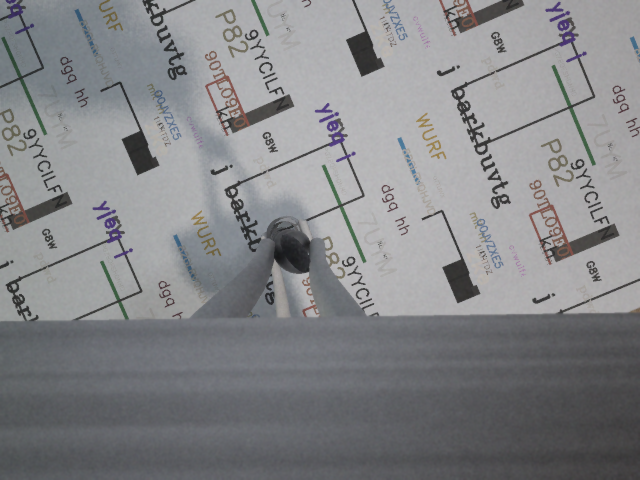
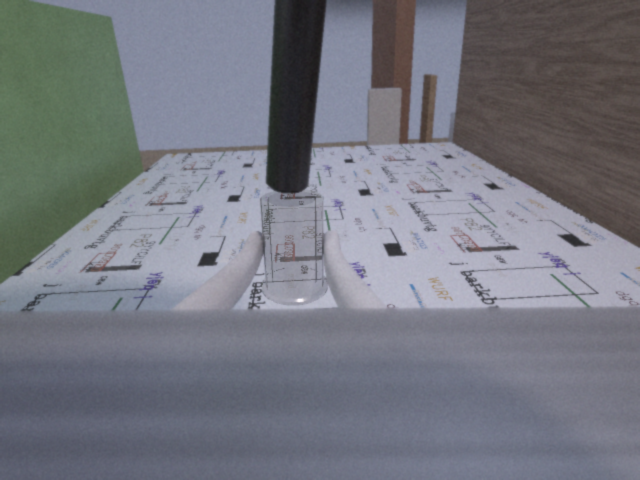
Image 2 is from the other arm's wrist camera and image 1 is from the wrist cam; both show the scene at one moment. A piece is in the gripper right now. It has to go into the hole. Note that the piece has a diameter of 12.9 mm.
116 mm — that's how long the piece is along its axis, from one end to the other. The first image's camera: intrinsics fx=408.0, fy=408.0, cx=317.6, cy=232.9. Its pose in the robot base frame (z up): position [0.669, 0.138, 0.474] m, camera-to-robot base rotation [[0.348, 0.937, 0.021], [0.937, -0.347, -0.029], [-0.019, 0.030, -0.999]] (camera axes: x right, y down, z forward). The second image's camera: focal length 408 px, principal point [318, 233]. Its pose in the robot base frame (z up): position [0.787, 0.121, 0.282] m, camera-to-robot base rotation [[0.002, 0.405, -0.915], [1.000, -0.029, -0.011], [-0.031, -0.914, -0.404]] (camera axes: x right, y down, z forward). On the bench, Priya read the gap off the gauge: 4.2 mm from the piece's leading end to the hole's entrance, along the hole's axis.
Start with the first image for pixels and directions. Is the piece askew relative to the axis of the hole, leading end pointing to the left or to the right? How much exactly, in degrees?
7° left

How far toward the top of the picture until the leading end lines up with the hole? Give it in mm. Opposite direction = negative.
2.2

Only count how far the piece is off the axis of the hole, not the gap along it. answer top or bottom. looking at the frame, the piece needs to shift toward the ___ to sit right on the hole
top
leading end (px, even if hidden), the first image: [281, 238]
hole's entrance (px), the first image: [283, 234]
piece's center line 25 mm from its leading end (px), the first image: [283, 240]
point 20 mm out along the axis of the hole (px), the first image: [280, 235]
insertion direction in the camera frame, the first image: [0.00, -0.02, 1.00]
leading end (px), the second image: [286, 187]
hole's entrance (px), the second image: [291, 198]
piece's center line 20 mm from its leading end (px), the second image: [291, 120]
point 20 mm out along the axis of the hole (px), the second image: [289, 132]
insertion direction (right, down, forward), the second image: [0.01, 0.91, 0.41]
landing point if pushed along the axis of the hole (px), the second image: [287, 200]
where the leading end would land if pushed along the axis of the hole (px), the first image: [282, 238]

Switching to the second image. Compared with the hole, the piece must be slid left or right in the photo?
Right

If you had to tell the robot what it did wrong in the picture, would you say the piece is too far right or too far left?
I'd say it's too far left.

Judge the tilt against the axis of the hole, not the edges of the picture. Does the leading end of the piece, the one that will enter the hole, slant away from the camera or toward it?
away
